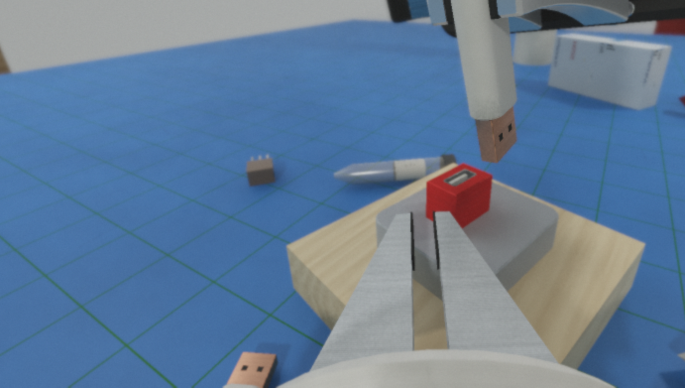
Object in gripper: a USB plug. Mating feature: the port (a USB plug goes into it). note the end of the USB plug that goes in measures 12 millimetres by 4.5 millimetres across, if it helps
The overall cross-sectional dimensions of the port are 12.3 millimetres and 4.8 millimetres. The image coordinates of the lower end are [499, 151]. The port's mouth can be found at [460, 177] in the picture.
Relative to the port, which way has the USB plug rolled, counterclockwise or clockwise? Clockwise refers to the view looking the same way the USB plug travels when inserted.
Counterclockwise
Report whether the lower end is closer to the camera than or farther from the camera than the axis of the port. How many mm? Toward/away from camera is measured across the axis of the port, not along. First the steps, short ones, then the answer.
Lower end at [499, 151], port at [460, 177]
Gap along the axis ≈ 27.6 mm
Pushed straight in, it lands at [490, 237]
Its miss has a component of 54.8 px closer to the camera
Scale that way ≈ 1.64 px/mm
Offset = 54.8 / 1.64 = 33.4 mm
So: Closer, 33.4 mm
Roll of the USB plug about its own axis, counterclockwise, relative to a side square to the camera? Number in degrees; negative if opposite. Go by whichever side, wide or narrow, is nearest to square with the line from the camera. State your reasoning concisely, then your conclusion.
Across its lower end, its midline runs from [491, 150] to [508, 152]
Square to the camera, that would run from [491, 152] to [508, 149]
So it's rolled about 29° clockwise
So: -29
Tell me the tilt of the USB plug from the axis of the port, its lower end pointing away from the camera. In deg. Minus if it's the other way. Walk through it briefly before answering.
If it were straight, the USB plug would be seen about 65° from end-on
It's seen about 61° from end-on
Its upper end leans 65 - 61 = 4° closer to the camera, so its lower end points farther from the camera
So: +4
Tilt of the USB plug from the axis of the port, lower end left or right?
Right
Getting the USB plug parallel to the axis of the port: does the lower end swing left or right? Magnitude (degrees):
Left, 12°
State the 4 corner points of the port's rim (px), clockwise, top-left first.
[444, 180], [465, 170], [475, 174], [454, 185]
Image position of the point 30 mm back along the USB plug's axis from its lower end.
[484, 35]
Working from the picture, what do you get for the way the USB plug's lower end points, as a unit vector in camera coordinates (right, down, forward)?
[0.23, 0.88, 0.42]
